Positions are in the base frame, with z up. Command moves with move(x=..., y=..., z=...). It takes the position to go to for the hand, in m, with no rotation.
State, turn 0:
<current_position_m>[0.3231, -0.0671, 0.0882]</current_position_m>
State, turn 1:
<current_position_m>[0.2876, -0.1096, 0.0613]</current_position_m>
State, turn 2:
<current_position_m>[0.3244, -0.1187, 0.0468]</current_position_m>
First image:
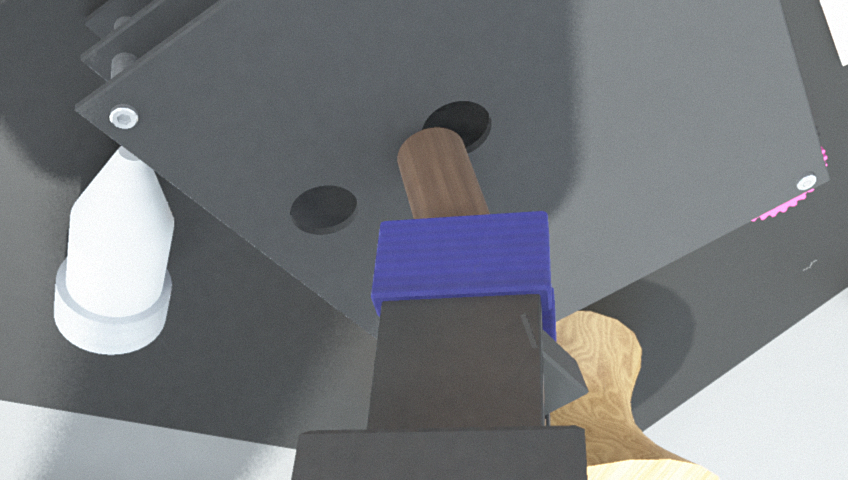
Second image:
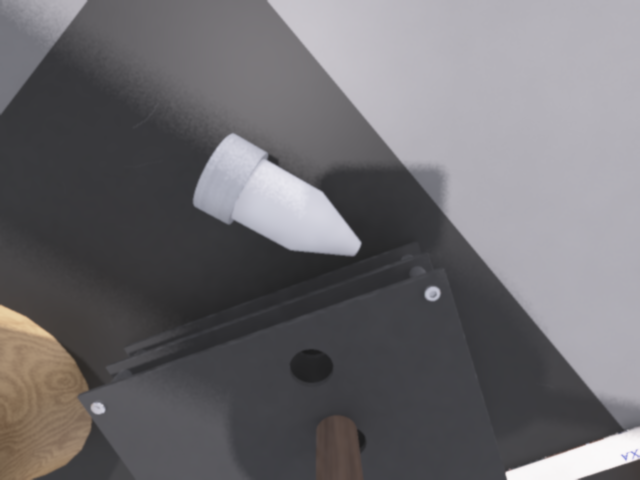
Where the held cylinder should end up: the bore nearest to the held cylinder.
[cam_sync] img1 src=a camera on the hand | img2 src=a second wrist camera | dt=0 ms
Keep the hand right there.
move(x=0.3244, y=-0.1187, z=0.0468)
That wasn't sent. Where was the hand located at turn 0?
[0.3231, -0.0671, 0.0882]
